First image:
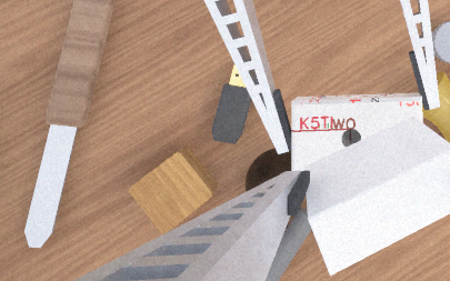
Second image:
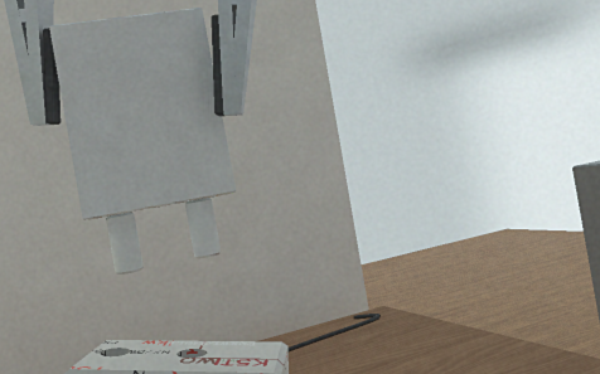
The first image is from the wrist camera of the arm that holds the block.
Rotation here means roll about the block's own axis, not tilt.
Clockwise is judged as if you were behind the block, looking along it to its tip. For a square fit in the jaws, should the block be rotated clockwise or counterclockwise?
clockwise
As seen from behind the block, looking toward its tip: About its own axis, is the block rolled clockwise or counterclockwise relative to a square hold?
counterclockwise
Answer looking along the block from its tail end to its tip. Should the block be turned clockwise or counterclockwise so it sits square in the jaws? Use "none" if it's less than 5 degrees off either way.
clockwise
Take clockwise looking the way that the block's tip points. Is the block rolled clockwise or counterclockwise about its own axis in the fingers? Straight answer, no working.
counterclockwise
